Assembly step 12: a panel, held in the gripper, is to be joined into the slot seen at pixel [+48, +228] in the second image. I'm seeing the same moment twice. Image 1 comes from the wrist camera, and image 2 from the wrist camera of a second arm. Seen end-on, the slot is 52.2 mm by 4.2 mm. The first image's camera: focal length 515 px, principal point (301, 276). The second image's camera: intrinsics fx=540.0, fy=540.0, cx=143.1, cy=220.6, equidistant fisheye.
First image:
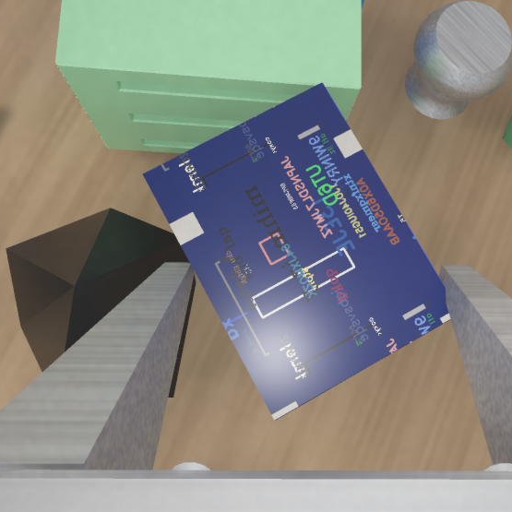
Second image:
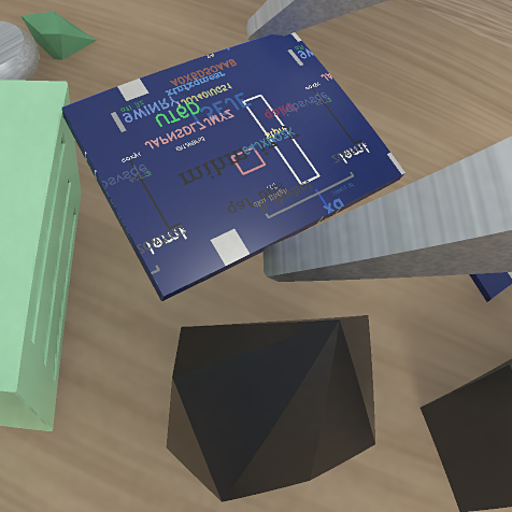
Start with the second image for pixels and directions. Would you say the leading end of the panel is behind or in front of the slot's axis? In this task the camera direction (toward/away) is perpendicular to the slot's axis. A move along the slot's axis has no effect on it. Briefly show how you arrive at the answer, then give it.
The second image: leading end at (107, 197), slot at (48, 228)
The first image: leading end at (234, 129), slot at (217, 93)
Let g be the gap along the axis, d the offset away from the second image's camera, and s the offset downward in the second image
s ≈ -7.7 mm
In the second image it looks 12.3 mm out along the axis: 0.98 g + 0.18 d + 0.01 s = 12.3
In the first image it looks 4.8 mm across the axis (right is positive): 0.57 d - 0.82 s = 4.8
Solving: g = 13.1 mm, d = -2.7 mm
Answer: in front

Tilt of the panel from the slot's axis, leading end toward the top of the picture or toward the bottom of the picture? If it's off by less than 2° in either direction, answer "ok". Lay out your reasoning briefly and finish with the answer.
Leading end at (107, 197)
50 mm back along its center line: (290, 120)
If it were straight, that would be at (328, 211)
The difference has a component of 93.2 px toward the top of the picture
At about 4.18 px/mm, that's 93.2 / 4.18 = 22.3 mm
Its back end leans asin(22.3 / 50) = 26° that way, so its leading end points toward the bottom of the picture
Answer: down

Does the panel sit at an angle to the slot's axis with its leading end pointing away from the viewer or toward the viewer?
toward

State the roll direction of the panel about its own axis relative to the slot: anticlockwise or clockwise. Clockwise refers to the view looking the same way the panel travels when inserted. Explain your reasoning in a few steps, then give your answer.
Across its leading end, its midline runs from (62, 111) to (161, 299)
Matched to the slot, that would run from (63, 118) to (162, 295)
So it's rolled about 6° anticlockwise
Answer: anticlockwise

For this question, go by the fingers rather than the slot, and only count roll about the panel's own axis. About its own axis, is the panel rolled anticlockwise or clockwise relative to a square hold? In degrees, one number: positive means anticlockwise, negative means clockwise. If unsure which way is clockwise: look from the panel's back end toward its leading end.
0
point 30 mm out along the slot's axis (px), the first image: (212, 199)
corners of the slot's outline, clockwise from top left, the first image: (116, 82), (313, 97), (311, 104), (120, 90)
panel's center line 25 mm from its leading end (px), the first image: (281, 212)
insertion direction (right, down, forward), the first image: [0.02, -0.99, 0.17]
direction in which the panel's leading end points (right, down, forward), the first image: [-0.49, -0.87, 0.12]
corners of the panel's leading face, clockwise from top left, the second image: (61, 107), (162, 296), (161, 301), (62, 116)
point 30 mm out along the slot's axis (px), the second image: (181, 236)
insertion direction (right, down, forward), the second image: [-1.00, -0.06, 0.01]
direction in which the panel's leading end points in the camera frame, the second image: [-0.89, 0.39, -0.23]
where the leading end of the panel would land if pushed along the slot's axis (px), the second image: (48, 193)
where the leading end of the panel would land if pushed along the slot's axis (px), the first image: (236, 83)
